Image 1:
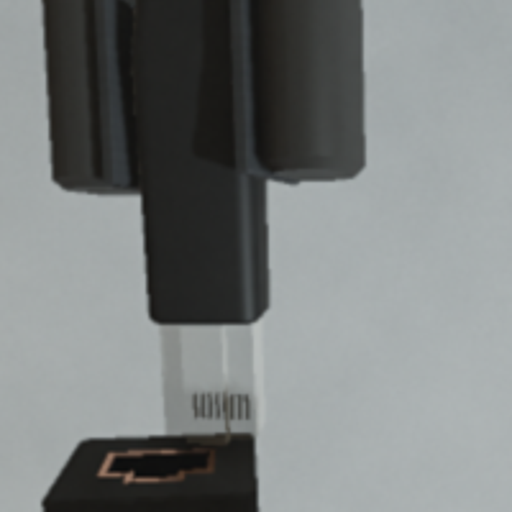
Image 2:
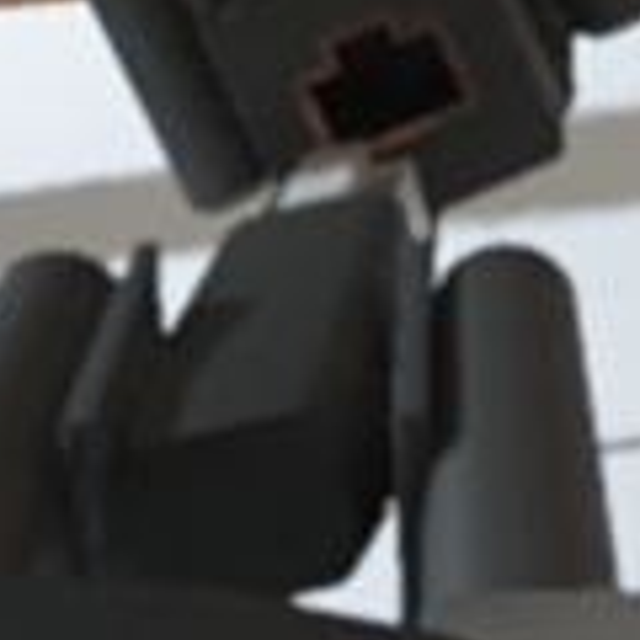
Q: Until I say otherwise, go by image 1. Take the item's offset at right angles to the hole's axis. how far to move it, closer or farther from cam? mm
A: closer, 7 mm
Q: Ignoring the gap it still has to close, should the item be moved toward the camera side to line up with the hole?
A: Yes
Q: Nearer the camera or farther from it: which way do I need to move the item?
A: Nearer the camera.
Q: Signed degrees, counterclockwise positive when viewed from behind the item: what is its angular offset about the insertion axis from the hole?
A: -11
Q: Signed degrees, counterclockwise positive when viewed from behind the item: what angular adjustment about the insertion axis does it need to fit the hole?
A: +11
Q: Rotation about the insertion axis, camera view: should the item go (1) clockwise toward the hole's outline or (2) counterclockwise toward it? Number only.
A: 2
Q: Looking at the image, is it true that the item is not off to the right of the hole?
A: No
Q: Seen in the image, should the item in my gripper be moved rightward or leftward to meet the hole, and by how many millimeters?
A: Leftward, 7 mm
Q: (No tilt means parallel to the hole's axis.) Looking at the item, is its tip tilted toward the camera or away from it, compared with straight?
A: away
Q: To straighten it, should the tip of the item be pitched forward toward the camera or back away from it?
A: The tip should be pitched forward toward the camera.
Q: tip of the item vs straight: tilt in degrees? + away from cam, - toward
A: +2°
